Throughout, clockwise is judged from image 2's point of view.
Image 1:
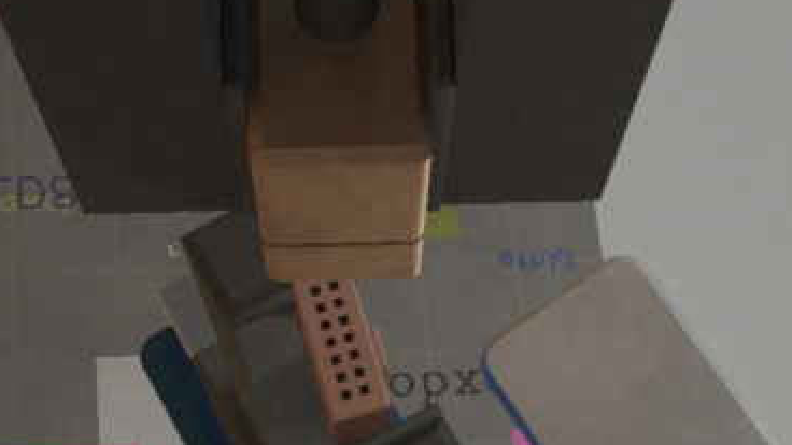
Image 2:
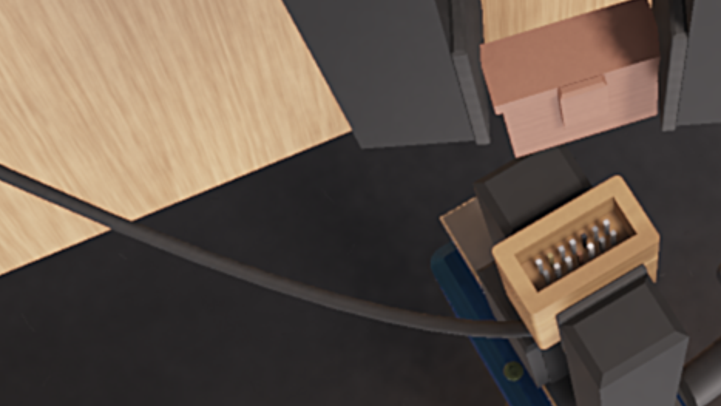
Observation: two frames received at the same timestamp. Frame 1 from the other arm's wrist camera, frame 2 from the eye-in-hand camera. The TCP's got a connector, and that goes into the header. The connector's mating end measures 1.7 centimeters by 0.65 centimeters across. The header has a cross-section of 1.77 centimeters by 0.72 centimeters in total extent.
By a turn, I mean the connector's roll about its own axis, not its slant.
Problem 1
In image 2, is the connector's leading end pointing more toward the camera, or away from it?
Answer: Away
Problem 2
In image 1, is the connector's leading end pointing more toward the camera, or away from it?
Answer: Toward
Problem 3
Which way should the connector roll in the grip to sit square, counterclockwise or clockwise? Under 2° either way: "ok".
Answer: Clockwise
